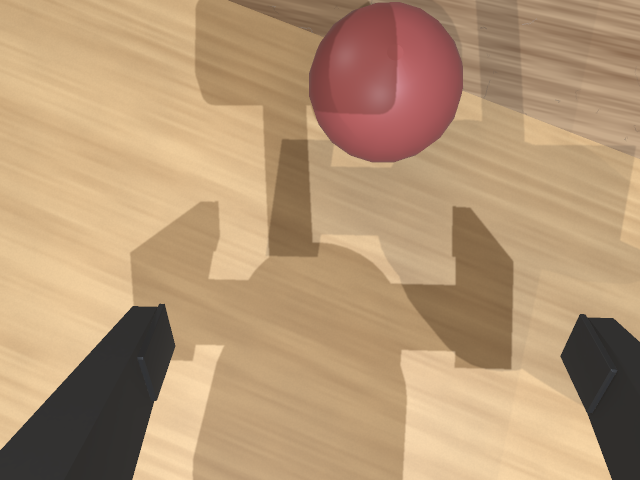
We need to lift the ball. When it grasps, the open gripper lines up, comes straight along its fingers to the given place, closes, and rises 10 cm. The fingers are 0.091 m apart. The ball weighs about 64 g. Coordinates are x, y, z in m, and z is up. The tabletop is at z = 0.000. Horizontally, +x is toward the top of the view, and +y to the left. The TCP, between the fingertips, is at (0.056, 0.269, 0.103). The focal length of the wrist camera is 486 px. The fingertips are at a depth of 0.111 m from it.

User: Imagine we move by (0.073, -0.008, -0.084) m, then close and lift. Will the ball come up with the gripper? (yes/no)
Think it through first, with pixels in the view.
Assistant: Open fingertips: (258, 123) and (480, 127)
Their height above the table: 0.018 m
Way in: clear.
The fingers overlap it by 0.028 m from their tips.
Width at the pads: 0.054 m
Once gripped, the pads press on it about 20° from head-on.
Weight: about 64 g
Center of mass: (384, 85)
The pads can hold that.
Answer: yes

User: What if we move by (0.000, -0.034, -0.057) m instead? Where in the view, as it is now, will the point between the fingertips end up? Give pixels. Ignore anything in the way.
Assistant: (452, 309)
